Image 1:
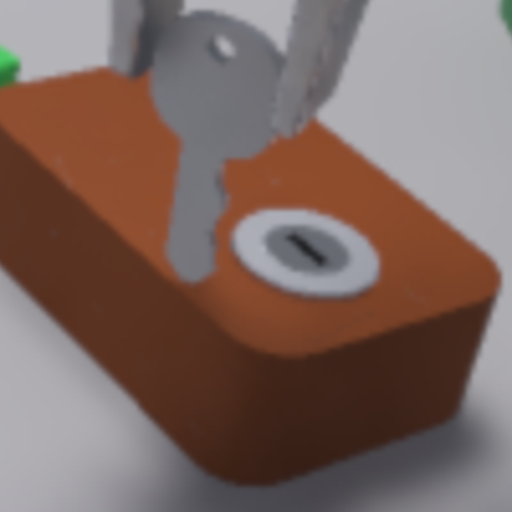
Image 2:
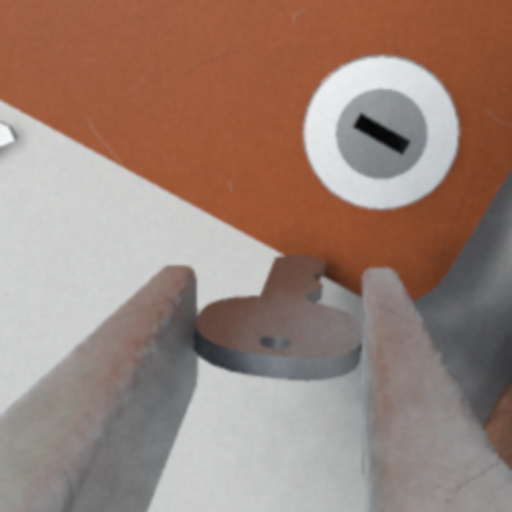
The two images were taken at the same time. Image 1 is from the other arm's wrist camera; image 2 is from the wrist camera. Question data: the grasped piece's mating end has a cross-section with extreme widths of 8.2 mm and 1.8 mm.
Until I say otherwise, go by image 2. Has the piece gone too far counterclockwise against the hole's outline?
Yes
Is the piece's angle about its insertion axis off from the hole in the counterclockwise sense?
Yes.
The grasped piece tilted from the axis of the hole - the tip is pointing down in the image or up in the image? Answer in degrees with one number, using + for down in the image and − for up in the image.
-1
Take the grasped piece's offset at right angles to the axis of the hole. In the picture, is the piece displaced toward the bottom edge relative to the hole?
Yes
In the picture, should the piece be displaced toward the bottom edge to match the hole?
No
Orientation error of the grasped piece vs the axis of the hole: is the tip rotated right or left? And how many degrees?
2° right
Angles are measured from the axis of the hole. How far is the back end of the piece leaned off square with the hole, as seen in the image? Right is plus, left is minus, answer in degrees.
-2°
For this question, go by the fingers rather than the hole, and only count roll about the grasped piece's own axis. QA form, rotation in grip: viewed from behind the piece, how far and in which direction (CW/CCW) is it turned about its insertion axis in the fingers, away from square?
6° CW
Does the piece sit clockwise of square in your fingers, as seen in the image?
Yes
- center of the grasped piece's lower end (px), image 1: [189, 277]
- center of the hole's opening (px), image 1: [307, 249]
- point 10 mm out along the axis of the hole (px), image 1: [320, 197]
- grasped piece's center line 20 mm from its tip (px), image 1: [206, 167]
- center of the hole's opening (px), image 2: [381, 134]
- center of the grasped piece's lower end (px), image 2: [302, 260]
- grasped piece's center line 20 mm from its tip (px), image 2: [290, 300]
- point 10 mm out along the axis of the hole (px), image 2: [383, 144]
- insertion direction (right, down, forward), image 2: [-0.01, -0.20, 0.98]
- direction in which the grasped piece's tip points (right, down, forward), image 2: [0.03, -0.21, 0.98]
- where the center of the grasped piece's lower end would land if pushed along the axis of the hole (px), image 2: [302, 259]
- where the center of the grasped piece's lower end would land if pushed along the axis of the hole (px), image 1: [189, 279]
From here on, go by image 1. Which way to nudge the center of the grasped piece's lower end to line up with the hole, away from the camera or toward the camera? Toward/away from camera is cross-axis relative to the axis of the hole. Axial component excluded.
away
